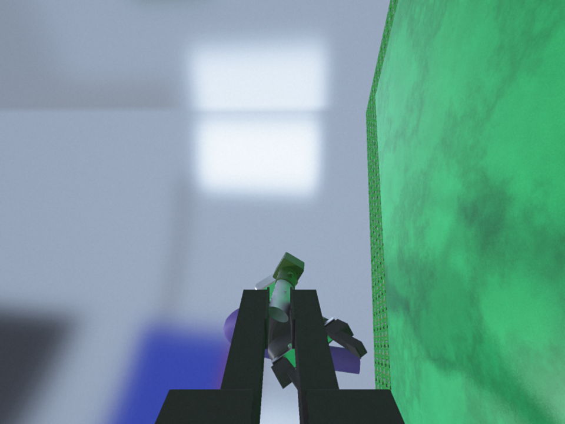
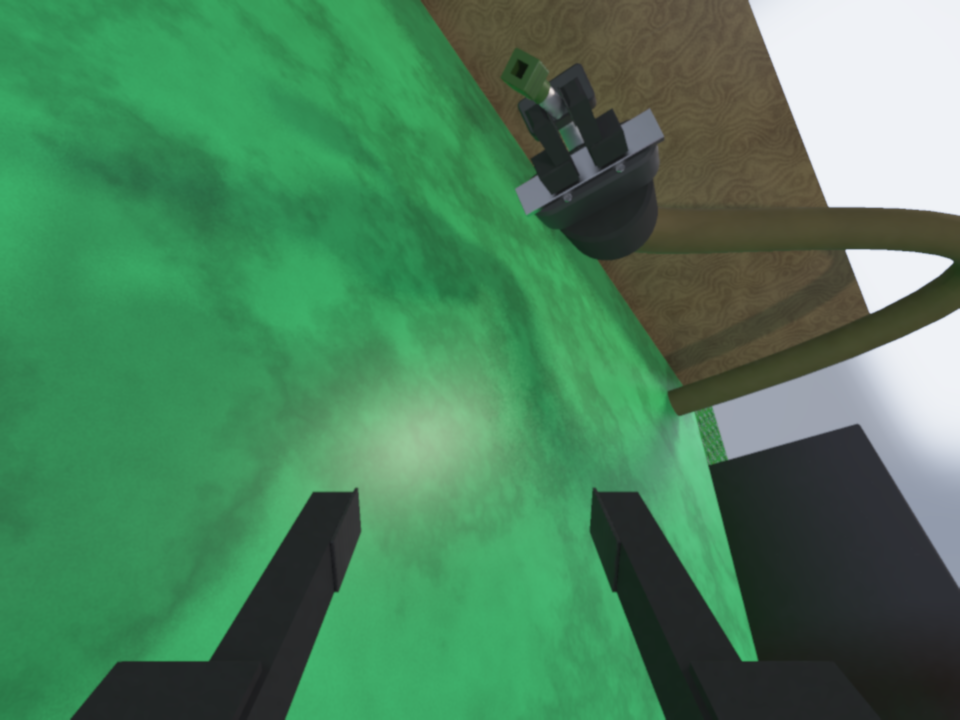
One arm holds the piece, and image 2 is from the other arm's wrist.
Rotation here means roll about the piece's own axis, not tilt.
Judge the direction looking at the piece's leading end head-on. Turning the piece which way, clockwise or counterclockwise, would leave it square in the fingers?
Clockwise
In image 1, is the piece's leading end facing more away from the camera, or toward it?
Away
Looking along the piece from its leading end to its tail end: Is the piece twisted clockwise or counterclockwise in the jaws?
Counterclockwise
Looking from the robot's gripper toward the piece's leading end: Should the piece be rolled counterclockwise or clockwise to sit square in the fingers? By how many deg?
Counterclockwise, 29.9°
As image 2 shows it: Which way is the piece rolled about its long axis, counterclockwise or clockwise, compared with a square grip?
Counterclockwise
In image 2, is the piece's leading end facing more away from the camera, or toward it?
Toward
